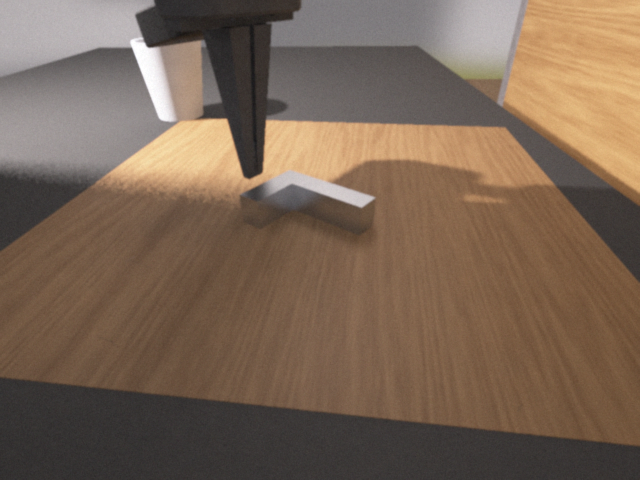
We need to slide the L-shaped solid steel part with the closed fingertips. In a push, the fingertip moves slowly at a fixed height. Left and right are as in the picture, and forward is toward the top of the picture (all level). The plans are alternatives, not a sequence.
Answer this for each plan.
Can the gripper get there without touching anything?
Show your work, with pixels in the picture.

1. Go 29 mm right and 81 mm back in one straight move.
Path of the gripper's tip: [253, 176] to [282, 231]
Height above the table: 16 mm to 16 mm
After 24 mm, a finger hits the L-shaped solid steel part at [265, 181].
Answer: No.

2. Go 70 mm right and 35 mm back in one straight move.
Path of the gripper's tip: [253, 176] to [346, 196]
Height above the table: 16 mm to 16 mm
After 21 mm, a finger hits the L-shaped solid steel part at [281, 174].
Answer: No.

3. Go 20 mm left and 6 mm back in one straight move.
Path of the gripper's tip: [253, 176] to [226, 179]
Height above the table: 16 mm to 16 mm
Nothing is in the way.
Answer: Yes.

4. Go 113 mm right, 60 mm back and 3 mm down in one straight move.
Path of the gripper's tip: [253, 176] to [413, 217]
Height above the table: 16 mm to 13 mm
After 21 mm, a finger hits the L-shaped solid steel part at [278, 175].
Answer: No.
